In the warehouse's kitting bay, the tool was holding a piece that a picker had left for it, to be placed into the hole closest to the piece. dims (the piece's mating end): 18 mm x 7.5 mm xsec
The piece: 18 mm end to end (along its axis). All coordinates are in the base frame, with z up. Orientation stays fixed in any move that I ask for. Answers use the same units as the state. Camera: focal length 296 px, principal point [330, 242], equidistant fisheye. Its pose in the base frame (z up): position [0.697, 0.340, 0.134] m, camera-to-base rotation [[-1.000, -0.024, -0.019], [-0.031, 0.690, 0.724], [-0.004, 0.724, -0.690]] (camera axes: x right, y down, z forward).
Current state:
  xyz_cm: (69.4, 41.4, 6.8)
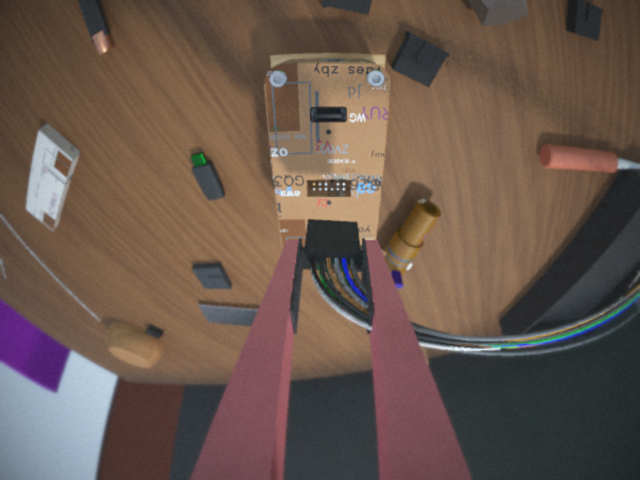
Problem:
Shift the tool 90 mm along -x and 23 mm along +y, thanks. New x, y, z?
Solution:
(60.4, 43.7, 6.8)

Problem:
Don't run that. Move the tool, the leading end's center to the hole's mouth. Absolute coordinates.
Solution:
(69.5, 41.1, 4.7)
